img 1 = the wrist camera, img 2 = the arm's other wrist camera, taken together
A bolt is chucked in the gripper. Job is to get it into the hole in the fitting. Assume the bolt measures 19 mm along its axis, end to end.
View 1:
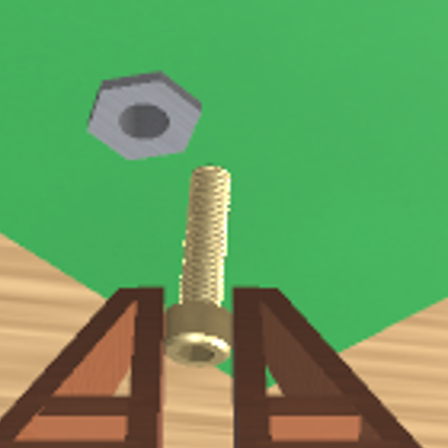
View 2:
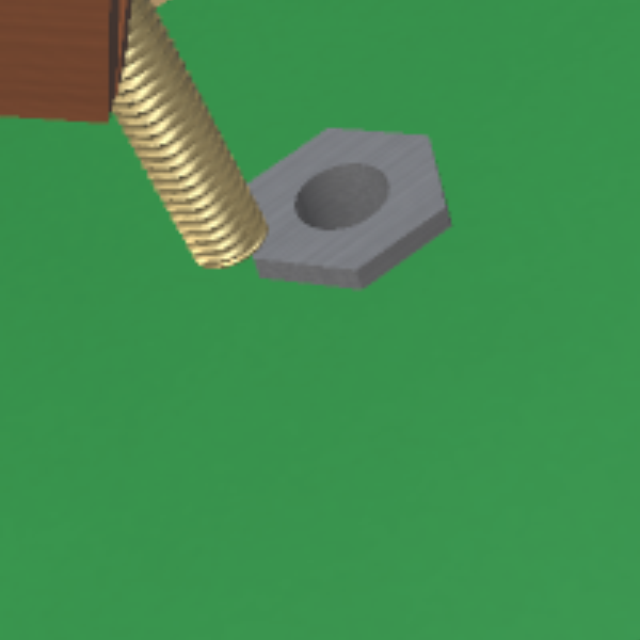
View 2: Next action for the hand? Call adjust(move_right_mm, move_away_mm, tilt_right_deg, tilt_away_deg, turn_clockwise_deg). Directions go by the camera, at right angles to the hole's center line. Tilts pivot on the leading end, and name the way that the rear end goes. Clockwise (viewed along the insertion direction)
adjust(5.8, 4.8, 7, -7, 0)
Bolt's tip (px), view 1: (211, 175)
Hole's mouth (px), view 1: (143, 121)
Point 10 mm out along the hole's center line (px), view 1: (141, 199)
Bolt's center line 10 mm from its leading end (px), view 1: (203, 265)
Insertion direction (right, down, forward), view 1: [0.00, -0.75, 0.66]
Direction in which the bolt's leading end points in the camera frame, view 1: [0.08, -0.84, 0.53]
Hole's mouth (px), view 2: (341, 196)
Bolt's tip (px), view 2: (232, 243)
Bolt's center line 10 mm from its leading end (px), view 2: (143, 77)
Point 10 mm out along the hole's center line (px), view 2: (292, 39)
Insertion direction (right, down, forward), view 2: [0.29, 0.66, 0.70]
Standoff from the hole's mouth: 3.5 mm
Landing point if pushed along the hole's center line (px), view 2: (250, 294)
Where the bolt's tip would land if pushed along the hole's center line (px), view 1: (210, 150)
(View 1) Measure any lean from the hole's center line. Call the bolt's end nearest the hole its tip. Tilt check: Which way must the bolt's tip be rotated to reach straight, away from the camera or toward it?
The tip must be rotated 9° away from the camera.
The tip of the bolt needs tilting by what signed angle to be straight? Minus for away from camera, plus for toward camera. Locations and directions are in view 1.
-9°
